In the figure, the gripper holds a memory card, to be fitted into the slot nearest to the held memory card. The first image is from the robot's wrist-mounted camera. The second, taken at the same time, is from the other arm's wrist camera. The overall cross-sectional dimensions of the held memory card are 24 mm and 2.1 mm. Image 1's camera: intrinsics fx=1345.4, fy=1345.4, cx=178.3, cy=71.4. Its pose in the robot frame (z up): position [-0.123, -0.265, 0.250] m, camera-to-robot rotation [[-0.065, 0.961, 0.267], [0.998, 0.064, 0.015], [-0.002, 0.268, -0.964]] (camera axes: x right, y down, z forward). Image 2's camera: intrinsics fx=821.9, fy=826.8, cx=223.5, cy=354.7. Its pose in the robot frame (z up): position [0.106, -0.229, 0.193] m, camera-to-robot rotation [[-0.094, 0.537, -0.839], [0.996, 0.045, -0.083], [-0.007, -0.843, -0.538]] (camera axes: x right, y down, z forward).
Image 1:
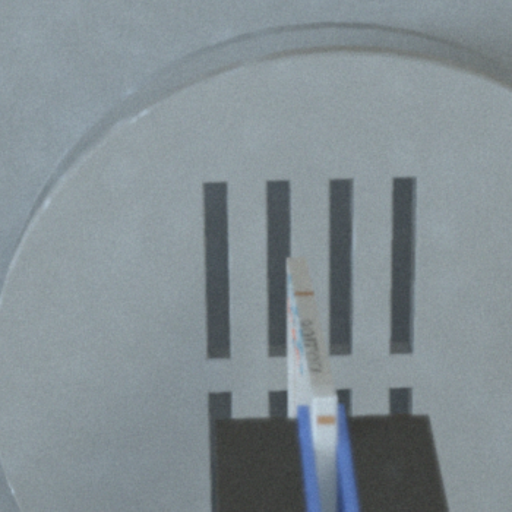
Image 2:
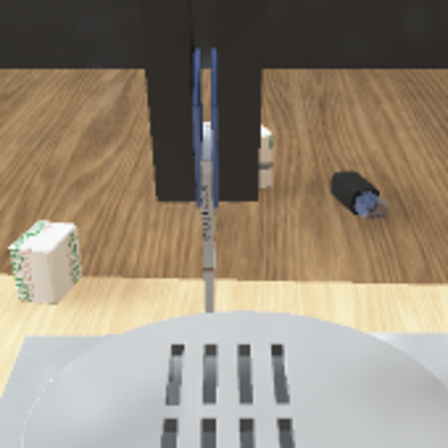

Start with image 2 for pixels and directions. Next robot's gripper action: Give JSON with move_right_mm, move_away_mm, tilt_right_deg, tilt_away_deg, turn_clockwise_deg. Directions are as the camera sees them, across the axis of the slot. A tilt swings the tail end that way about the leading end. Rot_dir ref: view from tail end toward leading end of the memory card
{"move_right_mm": -0.3, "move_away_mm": 0.1, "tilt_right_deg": 0, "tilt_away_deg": 0, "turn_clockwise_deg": 0}
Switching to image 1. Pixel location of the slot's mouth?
[279, 271]
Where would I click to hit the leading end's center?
[296, 353]
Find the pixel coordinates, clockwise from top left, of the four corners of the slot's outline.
[267, 181], [290, 181], [291, 357], [269, 357]
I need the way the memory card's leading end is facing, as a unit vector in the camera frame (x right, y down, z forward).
[0.00, -0.27, 0.96]
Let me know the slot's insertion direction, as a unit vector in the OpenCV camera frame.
[0.00, -0.27, 0.96]
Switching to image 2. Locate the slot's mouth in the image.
[210, 372]
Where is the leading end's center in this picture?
[210, 285]
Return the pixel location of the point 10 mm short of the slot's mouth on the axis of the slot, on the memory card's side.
[209, 335]
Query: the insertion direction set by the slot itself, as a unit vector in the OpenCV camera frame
[0.01, 0.84, 0.54]
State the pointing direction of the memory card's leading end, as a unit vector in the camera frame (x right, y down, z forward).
[0.01, 0.84, 0.54]
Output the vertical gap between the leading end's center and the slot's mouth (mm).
23
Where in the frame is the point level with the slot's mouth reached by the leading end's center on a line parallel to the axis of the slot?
[211, 372]
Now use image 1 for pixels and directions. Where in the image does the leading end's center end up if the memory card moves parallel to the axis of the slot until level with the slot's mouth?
[282, 271]
